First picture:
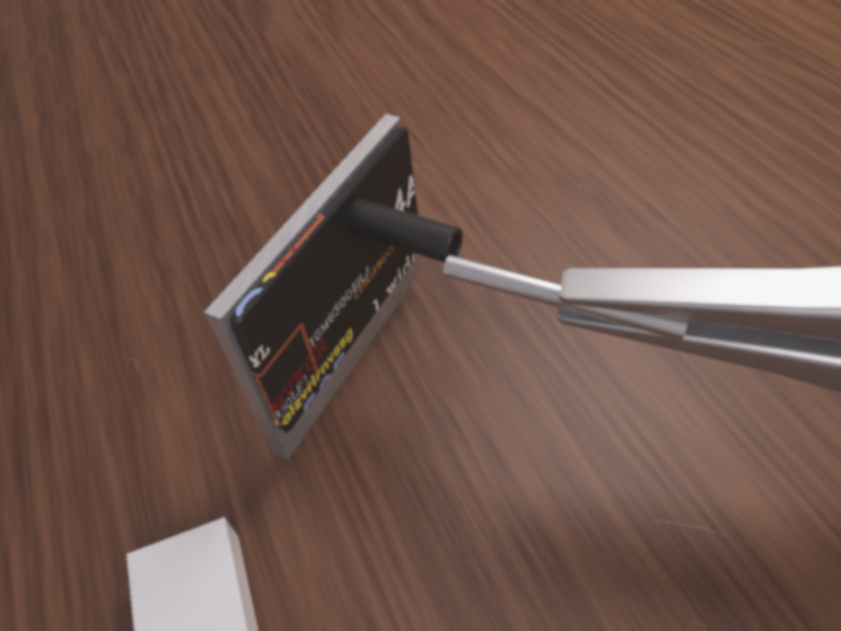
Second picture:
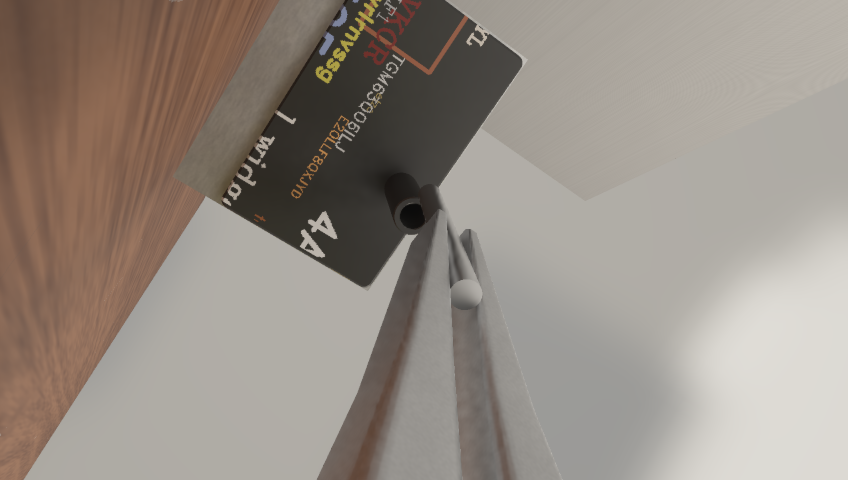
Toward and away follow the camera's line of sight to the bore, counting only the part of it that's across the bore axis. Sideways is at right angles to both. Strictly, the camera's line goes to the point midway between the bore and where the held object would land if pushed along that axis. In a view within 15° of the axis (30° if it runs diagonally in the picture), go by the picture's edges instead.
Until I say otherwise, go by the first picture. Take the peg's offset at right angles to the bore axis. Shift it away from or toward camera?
Away
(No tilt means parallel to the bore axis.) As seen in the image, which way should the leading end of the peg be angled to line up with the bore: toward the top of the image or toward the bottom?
top
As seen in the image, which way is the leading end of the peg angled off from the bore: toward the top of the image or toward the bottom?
bottom
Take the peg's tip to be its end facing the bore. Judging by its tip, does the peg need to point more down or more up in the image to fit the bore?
up
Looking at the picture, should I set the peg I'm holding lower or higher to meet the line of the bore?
higher
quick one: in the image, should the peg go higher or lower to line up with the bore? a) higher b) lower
a
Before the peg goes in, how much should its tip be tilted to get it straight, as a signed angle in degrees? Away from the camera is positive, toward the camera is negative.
+2°
